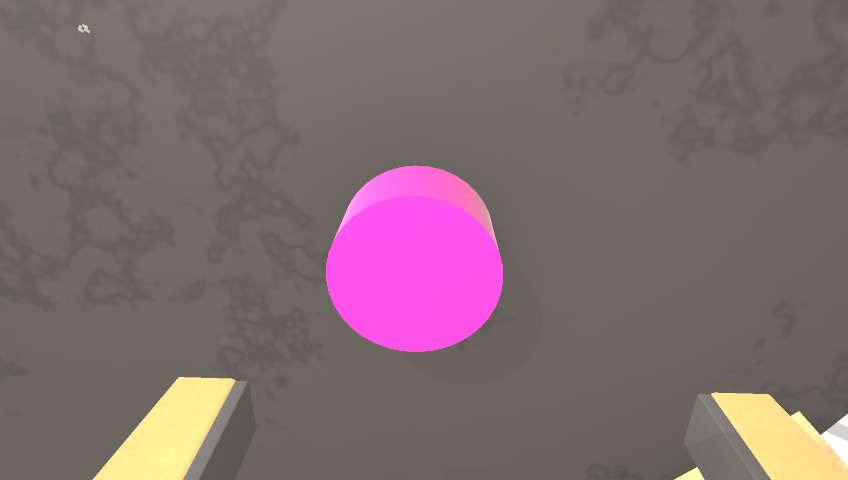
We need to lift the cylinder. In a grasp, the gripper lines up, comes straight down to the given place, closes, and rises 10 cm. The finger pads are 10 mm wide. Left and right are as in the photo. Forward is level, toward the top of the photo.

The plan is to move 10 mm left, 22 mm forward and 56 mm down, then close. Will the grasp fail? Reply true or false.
true

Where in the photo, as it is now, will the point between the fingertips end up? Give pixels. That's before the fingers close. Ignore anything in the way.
(417, 171)

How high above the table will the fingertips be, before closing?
14 mm

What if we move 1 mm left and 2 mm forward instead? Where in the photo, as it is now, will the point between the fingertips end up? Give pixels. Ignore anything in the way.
(465, 399)

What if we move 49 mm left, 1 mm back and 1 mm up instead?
(160, 416)

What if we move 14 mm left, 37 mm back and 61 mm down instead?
(405, 359)

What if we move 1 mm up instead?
(470, 417)

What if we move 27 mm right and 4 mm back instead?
(638, 431)

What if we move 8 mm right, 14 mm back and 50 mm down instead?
(485, 314)
